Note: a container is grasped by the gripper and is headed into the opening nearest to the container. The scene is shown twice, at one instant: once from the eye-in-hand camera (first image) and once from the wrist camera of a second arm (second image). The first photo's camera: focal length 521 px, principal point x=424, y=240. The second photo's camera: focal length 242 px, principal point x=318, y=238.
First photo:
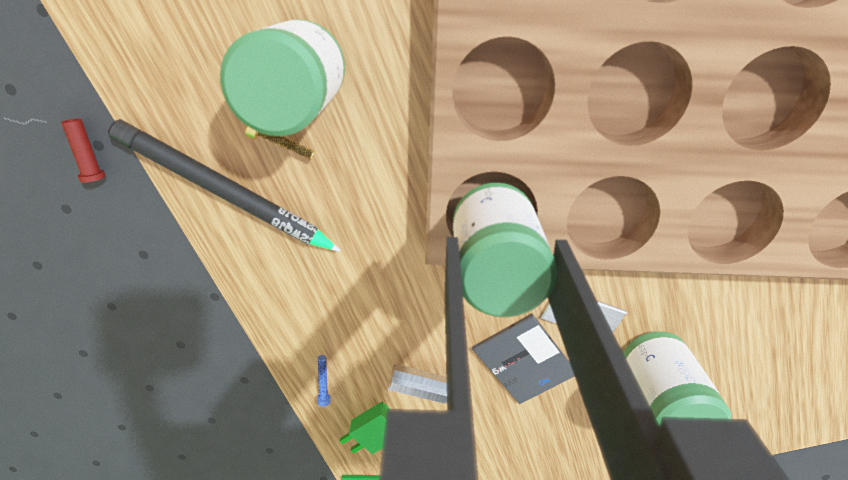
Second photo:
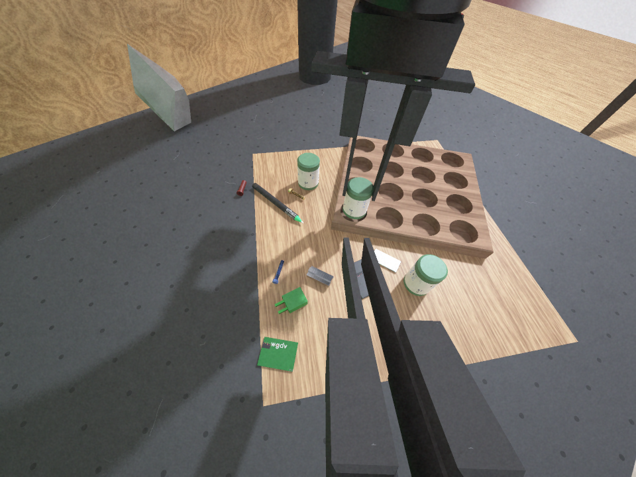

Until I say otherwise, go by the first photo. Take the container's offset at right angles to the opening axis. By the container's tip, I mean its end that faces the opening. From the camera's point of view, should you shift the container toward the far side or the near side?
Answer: The near side
